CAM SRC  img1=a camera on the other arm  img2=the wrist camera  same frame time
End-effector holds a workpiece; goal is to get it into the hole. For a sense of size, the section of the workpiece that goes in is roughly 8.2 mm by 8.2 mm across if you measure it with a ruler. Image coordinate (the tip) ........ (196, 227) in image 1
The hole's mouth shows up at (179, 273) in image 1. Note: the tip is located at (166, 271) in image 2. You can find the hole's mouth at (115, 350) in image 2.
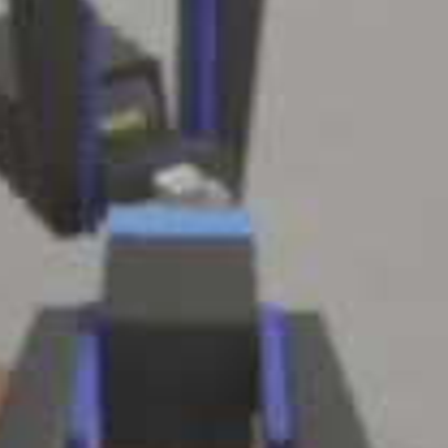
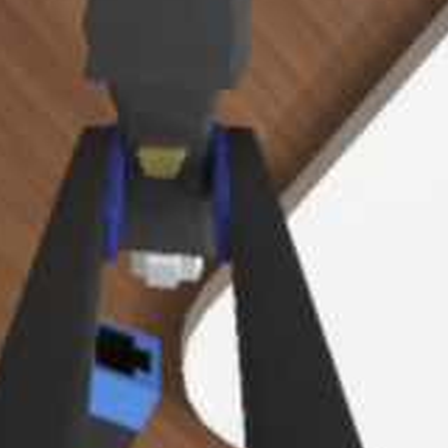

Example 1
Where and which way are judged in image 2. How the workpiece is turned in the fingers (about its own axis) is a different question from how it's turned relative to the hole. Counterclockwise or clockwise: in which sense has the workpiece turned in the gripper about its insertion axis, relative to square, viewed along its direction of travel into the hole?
Clockwise

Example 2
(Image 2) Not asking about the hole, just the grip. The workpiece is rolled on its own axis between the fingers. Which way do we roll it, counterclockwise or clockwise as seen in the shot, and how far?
Counterclockwise, 10°

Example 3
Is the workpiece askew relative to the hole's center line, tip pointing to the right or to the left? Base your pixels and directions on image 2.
Right

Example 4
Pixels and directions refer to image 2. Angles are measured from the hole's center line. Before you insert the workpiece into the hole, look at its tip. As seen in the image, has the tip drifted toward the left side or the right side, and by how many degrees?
The right side, 22 degrees

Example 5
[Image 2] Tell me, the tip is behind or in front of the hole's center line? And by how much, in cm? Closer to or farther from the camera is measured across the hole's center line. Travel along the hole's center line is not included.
Behind, 0.1 cm

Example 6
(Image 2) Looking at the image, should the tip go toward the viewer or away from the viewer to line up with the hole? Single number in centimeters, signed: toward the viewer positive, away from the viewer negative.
0.1

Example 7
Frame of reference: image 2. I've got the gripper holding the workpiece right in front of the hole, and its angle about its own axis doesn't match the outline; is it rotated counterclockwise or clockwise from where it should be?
It's rotated 10° clockwise from where it should be.

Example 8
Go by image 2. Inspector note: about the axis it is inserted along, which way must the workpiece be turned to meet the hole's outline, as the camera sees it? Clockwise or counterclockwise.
counterclockwise
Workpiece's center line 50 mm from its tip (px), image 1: (25, 75)
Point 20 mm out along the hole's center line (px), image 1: (181, 194)
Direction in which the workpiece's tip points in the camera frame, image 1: [0.34, 0.42, -0.84]
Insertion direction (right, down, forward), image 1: [-0.05, 0.45, -0.89]
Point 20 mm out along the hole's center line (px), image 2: (178, 223)
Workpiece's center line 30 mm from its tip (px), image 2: (169, 42)
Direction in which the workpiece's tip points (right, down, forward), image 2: [0.02, 0.88, 0.47]
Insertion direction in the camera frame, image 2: [-0.38, 0.81, 0.44]
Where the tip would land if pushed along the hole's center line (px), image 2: (126, 351)
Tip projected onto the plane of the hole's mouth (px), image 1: (197, 281)
